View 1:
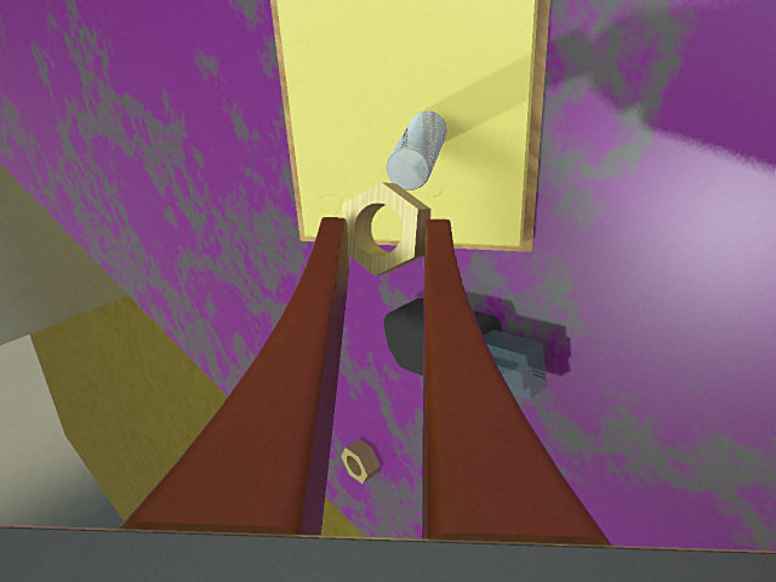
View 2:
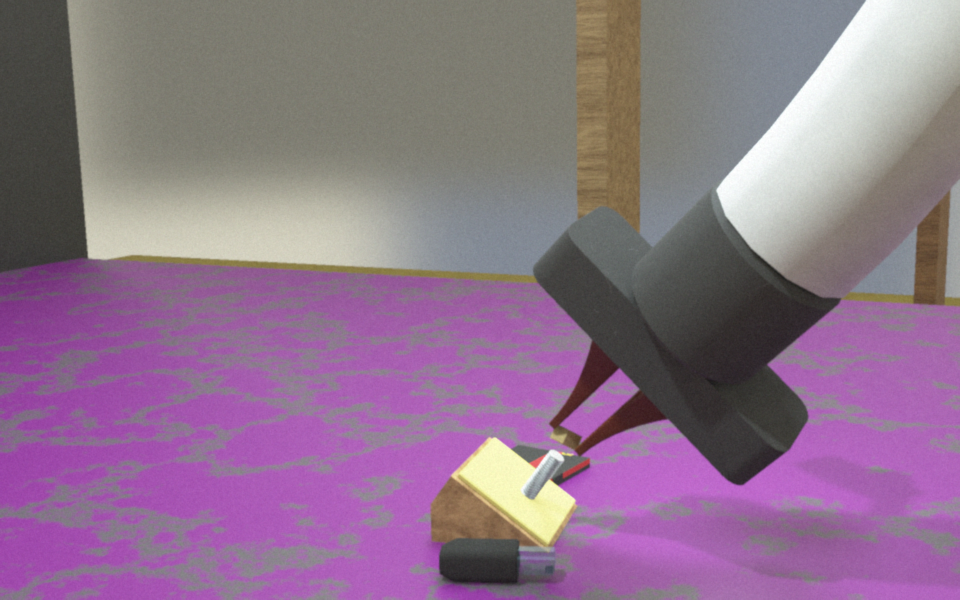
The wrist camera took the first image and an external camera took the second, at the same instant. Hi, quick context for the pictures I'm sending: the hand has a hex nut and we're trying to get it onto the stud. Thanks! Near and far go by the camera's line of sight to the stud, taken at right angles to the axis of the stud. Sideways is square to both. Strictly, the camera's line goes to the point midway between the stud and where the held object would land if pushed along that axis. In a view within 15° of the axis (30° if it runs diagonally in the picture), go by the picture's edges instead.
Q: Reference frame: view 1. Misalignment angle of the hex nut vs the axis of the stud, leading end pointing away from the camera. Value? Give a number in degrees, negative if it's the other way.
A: 16
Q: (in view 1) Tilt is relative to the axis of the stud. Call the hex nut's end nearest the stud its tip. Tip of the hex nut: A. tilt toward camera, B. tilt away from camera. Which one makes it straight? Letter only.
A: A
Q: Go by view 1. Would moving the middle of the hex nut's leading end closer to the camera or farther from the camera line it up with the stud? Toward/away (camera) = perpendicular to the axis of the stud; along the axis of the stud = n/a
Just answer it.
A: closer
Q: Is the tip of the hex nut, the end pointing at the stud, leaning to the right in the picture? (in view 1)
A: Yes
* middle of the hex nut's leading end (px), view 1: [394, 228]
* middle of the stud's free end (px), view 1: [407, 169]
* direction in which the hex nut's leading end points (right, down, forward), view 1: [0.38, -0.12, 0.92]
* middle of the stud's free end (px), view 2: [557, 455]
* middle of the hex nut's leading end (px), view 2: [562, 444]
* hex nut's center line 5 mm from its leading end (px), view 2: [567, 434]
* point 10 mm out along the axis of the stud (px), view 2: [569, 439]
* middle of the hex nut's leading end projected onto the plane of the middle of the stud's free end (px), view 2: [551, 458]
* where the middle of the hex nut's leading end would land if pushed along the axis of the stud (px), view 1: [403, 207]
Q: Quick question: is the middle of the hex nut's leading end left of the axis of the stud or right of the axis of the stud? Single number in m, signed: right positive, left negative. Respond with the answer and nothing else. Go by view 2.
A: -0.0010
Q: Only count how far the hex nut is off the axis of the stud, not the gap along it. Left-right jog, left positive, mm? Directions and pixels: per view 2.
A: -1.0 mm
